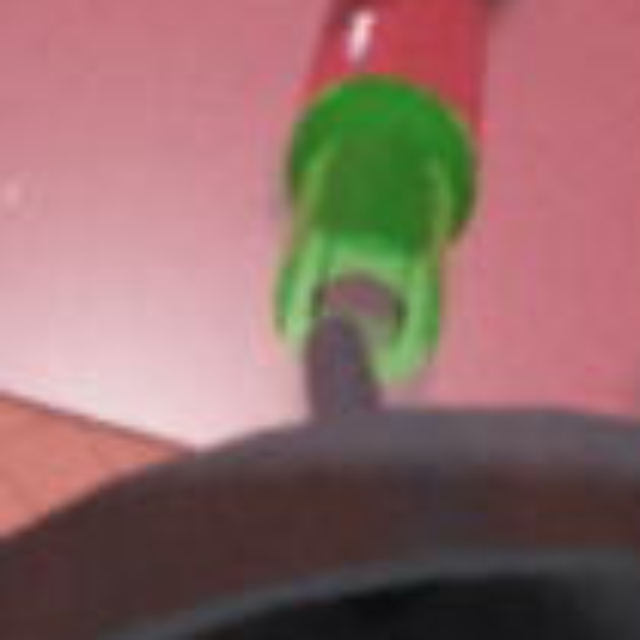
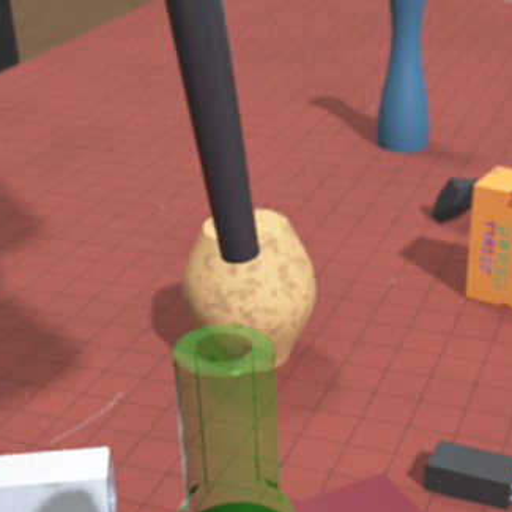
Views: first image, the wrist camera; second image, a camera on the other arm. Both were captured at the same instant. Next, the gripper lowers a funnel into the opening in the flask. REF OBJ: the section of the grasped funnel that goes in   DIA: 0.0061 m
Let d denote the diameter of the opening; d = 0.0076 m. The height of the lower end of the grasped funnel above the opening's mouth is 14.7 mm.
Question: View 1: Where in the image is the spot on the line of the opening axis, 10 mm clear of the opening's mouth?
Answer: [347, 371]
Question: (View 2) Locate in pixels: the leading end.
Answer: [240, 253]
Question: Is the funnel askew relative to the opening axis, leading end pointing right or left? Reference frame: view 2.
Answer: Right
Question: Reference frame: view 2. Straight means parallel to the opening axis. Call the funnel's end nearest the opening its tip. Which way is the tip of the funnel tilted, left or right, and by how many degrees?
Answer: Right, 6 degrees
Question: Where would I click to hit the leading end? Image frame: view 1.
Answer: [335, 348]
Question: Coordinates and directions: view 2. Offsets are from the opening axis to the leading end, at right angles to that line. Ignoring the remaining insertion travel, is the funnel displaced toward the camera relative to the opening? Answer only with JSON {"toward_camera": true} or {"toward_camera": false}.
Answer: {"toward_camera": true}
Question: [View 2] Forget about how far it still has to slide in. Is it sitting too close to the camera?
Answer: Yes
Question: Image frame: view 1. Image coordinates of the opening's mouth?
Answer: [357, 316]
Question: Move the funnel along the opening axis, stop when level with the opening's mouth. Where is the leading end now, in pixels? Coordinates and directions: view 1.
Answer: [351, 266]
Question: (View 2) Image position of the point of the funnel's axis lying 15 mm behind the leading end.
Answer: [219, 138]
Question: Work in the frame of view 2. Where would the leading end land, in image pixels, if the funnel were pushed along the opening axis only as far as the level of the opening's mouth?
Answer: [245, 357]
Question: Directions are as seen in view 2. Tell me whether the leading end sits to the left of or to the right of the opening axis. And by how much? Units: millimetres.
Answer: 2.8 mm right
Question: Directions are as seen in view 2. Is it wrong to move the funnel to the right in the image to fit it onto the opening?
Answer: Yes
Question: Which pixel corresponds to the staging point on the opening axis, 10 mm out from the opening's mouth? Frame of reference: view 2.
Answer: [218, 278]
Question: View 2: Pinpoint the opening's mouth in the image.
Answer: [223, 347]
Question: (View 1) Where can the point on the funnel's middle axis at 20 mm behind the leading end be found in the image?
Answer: [359, 480]
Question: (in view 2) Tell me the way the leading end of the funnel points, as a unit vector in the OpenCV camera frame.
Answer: [0.12, 0.77, 0.63]
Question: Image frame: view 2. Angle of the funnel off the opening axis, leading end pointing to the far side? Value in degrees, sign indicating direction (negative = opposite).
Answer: 6
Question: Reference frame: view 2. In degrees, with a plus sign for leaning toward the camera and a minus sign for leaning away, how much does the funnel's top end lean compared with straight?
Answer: +6°
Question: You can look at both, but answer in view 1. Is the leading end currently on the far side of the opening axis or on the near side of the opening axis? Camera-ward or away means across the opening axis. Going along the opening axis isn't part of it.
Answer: Near side
